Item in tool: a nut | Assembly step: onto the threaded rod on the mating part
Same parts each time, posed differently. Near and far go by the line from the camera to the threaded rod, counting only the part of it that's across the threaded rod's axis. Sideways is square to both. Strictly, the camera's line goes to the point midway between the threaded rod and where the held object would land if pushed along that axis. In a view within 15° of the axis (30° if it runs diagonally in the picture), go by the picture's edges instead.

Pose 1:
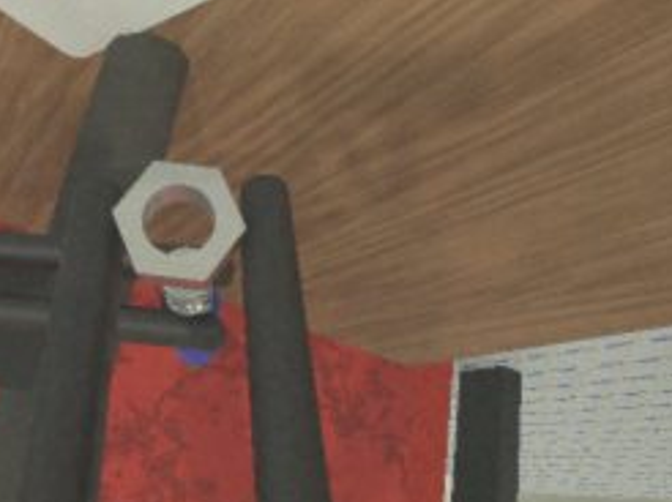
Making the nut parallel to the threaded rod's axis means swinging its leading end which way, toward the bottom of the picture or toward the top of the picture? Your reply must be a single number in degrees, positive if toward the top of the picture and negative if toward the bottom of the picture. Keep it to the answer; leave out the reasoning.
0
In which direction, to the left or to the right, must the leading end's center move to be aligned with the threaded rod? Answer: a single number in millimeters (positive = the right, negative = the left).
0.0
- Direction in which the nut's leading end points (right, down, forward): [0.00, 0.31, 0.95]

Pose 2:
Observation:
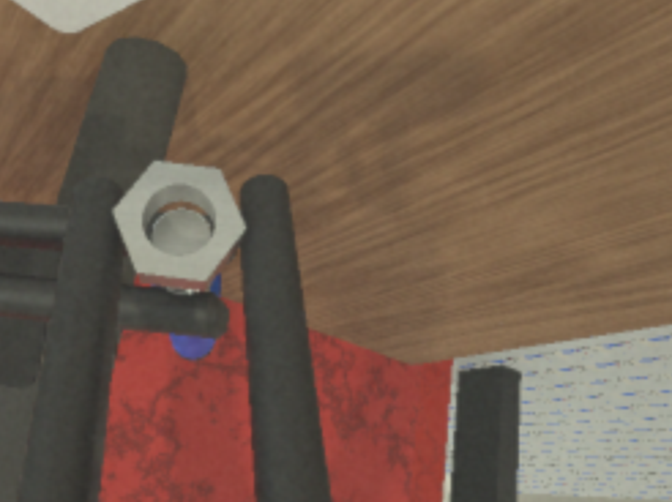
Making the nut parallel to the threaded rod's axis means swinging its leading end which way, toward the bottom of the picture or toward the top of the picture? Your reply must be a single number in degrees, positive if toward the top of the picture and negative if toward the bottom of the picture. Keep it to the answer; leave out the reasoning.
0
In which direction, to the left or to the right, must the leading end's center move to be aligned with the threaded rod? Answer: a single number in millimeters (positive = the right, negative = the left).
0.0
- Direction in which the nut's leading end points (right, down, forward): [-0.01, 0.31, 0.95]

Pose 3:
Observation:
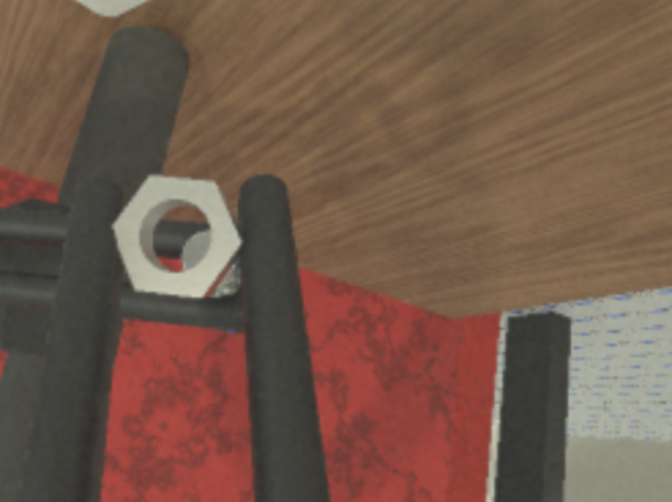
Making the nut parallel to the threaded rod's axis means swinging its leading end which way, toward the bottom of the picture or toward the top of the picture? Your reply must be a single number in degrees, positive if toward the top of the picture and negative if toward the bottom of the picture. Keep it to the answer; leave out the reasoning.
-6
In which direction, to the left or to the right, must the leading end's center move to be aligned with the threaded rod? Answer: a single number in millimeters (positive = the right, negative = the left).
2.1
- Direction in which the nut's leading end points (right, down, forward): [0.15, 0.15, 0.98]

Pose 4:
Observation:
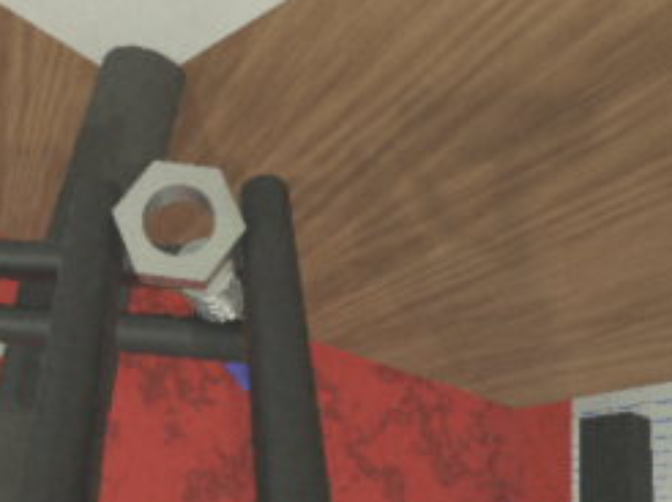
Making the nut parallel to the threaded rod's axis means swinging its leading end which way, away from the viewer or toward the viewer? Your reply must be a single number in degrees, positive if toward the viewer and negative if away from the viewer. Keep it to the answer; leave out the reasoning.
6
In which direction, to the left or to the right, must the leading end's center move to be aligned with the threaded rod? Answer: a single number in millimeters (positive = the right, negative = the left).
0.7
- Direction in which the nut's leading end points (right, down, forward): [0.00, 0.31, 0.95]

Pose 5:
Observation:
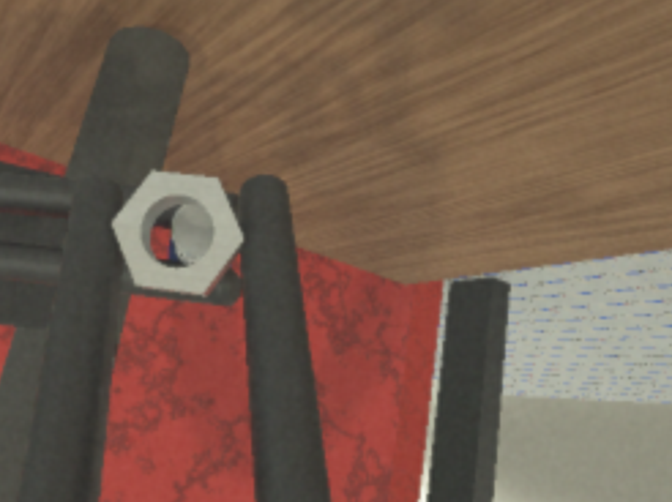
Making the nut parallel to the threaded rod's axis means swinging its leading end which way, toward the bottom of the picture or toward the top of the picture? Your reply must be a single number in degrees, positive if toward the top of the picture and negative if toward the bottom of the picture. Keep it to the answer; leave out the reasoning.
0
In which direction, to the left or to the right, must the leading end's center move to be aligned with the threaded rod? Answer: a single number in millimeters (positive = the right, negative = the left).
2.5
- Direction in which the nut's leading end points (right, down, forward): [0.08, 0.20, 0.98]

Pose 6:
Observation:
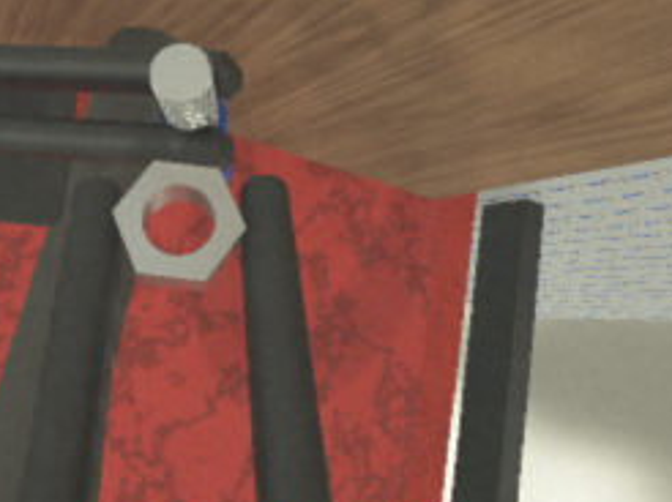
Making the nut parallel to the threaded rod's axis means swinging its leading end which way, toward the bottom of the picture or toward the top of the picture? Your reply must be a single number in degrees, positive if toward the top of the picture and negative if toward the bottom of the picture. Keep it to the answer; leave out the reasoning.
12
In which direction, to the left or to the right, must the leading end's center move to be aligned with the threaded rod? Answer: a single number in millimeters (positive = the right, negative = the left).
-0.3
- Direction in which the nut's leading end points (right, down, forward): [0.00, 0.31, 0.95]

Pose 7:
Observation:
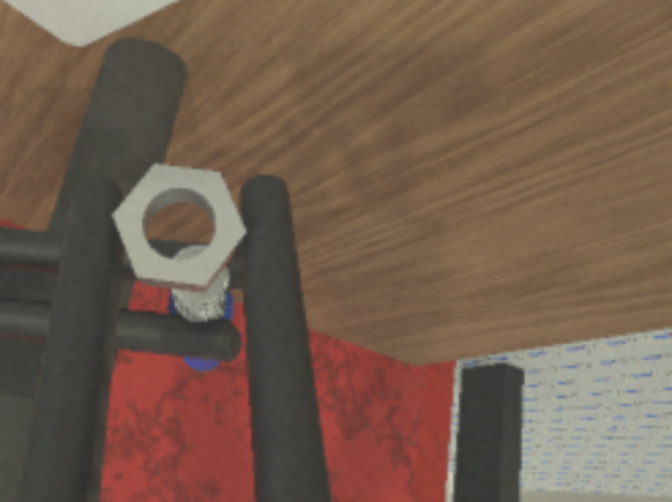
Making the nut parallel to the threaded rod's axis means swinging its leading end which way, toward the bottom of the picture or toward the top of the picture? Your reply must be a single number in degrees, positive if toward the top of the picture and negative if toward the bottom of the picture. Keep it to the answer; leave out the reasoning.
-2
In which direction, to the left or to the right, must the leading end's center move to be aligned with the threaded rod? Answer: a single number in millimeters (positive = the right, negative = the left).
2.4
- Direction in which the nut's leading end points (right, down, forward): [0.00, 0.28, 0.96]

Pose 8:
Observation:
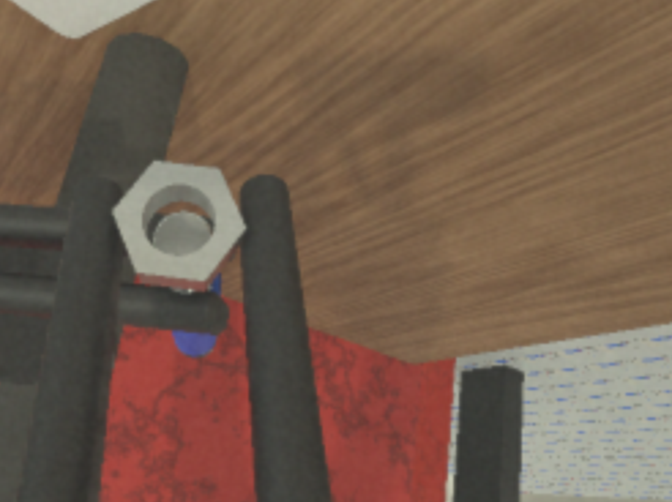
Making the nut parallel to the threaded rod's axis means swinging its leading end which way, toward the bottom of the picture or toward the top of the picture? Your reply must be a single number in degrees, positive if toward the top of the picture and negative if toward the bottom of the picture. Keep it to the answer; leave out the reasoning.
0
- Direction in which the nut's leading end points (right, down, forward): [0.00, 0.32, 0.95]
